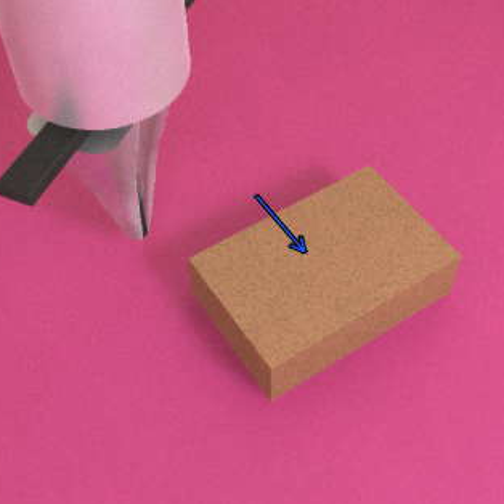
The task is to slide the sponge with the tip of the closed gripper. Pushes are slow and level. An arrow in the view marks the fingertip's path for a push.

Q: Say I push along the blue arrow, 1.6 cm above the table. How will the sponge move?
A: It slides along with almost no turn.
